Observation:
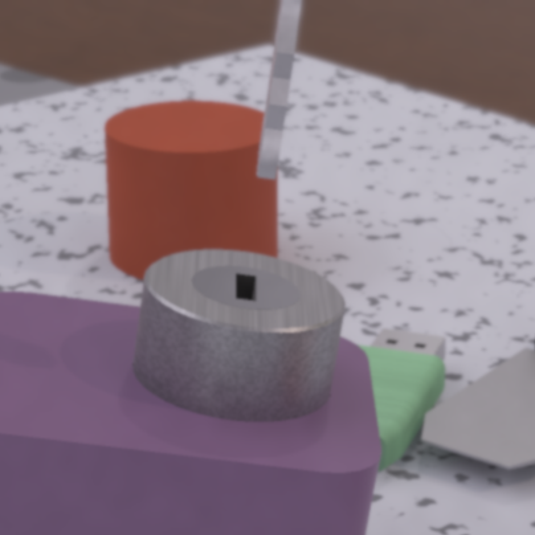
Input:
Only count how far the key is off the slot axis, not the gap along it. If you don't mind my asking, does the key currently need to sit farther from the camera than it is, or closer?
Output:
farther
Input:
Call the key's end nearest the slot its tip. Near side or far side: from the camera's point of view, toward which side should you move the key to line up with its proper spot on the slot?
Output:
Far side
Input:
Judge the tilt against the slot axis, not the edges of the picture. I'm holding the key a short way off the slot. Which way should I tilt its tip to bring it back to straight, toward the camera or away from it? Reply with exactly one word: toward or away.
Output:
away
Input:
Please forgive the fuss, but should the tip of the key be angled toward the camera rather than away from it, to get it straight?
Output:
No
